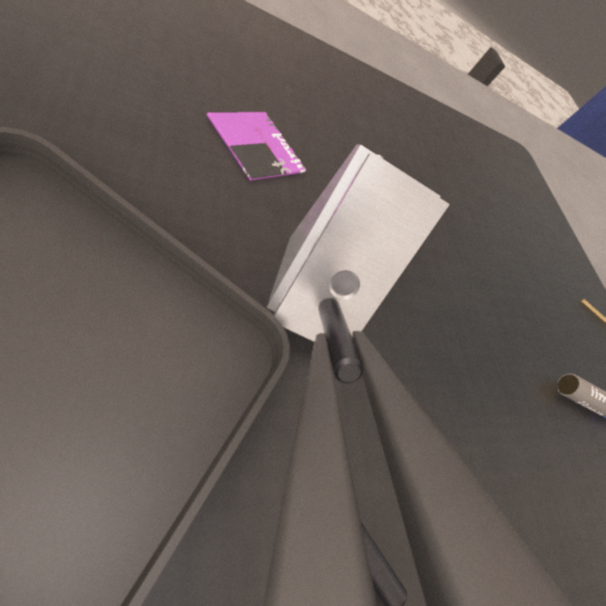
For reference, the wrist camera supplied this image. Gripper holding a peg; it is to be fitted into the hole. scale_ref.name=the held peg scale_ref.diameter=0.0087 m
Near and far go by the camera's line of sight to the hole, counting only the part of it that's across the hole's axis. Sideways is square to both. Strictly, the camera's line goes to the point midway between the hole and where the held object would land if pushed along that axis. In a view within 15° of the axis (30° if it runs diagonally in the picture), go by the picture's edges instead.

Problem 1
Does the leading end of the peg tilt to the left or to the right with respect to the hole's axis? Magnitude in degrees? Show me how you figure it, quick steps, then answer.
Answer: Leading end at x=328, y=306
30 mm back along its center line: x=341, y=346
If it were straight, that would be at x=340, y=346
The difference has a component of 0.7 px to the right
At about 3.13 px/mm, that's 0.7 / 3.13 = 0.2 mm
Its back end leans asin(0.2 / 30) = 0° that way
Final answer: 0 deg
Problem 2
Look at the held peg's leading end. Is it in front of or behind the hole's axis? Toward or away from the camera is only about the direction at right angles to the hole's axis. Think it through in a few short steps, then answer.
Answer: Leading end at x=328, y=306, hole at x=344, y=285
Gap along the axis ≈ 1.2 mm
Pushed straight in, it lands at x=328, y=305
Its miss has a component of 13.8 px away from the viewer
Scale that way ≈ 2.34 px/mm
Offset = 13.8 / 2.34 = 5.9 mm
Final answer: behind
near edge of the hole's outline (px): x=340, y=273
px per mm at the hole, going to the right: 2.6
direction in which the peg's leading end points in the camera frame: [-0.07, -0.41, 0.91]
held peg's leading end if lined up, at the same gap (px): x=345, y=286
